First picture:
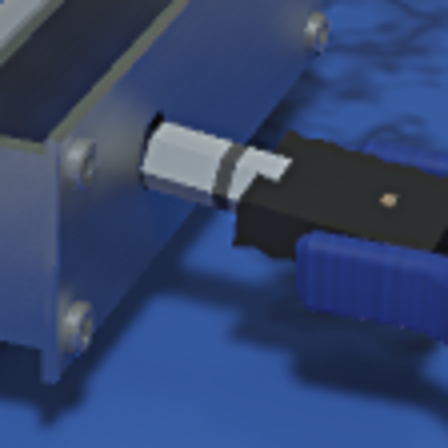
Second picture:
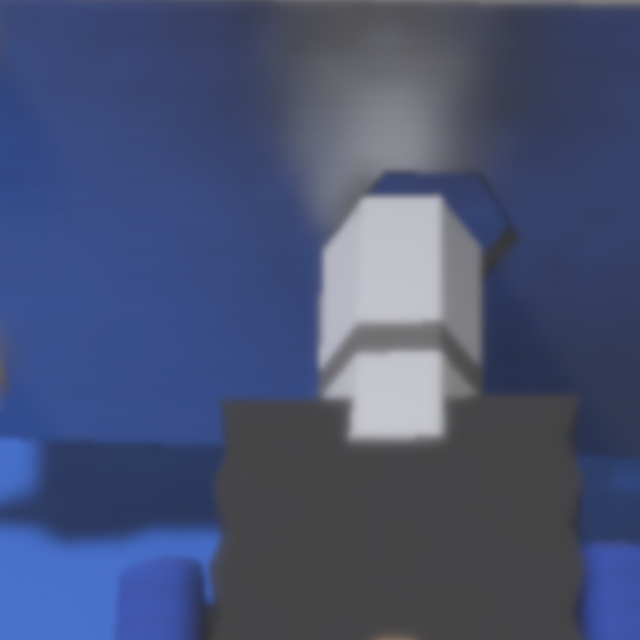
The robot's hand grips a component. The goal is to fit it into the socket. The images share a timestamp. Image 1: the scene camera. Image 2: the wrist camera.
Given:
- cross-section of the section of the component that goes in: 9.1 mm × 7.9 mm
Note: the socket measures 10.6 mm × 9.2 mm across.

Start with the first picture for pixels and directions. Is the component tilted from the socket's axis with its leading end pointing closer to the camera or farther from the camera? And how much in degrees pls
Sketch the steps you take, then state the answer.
If it were straight, the component would be seen about 72° from end-on
It's seen about 74° from end-on
Its back end leans 74 - 72 = 2° farther from the camera, so its leading end points closer to the camera
So: Closer, 2°
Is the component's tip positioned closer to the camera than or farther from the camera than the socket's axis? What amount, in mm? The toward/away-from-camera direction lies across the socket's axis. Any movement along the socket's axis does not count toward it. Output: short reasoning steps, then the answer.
The first picture: leading end at [154, 154], socket at [153, 149]
The second picture: leading end at [401, 243], socket at [425, 237]
Let g be the gap along the axis, d the offset away from the first picture's camera, and s the offset downward in the first picture
s ≈ 0.6 mm
In the first picture it looks 0.3 mm out along the axis: 0.95 g + 0.31 d = 0.3
In the second picture it looks -1.4 mm across the axis (right is positive): 0.82 d - 0.57 s = -1.4
Solving: g = 0.7 mm, d = -1.3 mm
So: Closer, 1.3 mm
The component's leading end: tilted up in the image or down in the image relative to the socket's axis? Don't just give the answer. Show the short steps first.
Leading end at [154, 154]
30 mm back along its center line: [361, 216]
If it were straight, that would be at [365, 193]
The difference has a component of 23.7 px down in the image
At about 7.58 px/mm, that's 23.7 / 7.58 = 3.1 mm
Its back end leans asin(3.1 / 30) = 6° that way, so its leading end points up in the image
So: Up
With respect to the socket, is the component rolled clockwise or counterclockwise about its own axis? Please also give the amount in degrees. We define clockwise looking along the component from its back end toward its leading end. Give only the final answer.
Counterclockwise, 5°
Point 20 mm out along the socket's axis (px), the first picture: [292, 175]
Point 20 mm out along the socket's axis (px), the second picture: [437, 468]
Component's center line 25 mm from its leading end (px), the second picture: [397, 573]
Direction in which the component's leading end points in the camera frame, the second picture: [0.09, -0.79, 0.61]
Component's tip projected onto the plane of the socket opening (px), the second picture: [401, 235]
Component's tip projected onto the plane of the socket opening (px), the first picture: [149, 153]
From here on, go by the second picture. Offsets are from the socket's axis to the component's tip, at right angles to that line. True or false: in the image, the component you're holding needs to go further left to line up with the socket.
False
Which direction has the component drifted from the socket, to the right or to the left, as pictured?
It has drifted to the left.
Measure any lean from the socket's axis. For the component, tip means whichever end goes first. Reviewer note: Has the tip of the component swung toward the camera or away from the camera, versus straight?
The tip has swung 6° toward the camera.
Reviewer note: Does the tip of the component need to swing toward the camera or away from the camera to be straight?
The tip needs to swing 6° away from the camera.
